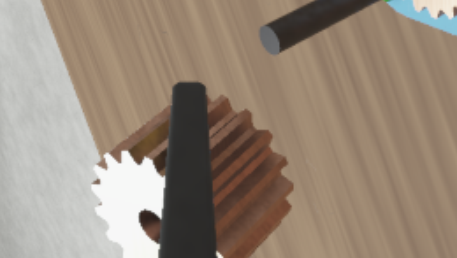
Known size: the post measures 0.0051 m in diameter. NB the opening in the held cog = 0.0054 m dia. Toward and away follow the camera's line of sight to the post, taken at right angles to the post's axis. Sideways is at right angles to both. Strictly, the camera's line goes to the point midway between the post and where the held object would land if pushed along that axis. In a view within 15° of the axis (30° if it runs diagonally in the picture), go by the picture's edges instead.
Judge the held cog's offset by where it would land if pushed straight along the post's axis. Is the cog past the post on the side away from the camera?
No
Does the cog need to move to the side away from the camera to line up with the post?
Yes
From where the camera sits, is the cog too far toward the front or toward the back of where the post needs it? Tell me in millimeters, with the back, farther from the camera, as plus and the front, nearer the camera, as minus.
-3.7 mm
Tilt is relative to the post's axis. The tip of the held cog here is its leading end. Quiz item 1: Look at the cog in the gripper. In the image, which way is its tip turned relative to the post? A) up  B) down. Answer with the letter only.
A
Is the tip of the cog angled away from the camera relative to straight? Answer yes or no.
yes
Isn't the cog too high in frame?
No
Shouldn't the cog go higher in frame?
Yes
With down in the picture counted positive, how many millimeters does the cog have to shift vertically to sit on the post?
-12.8 mm
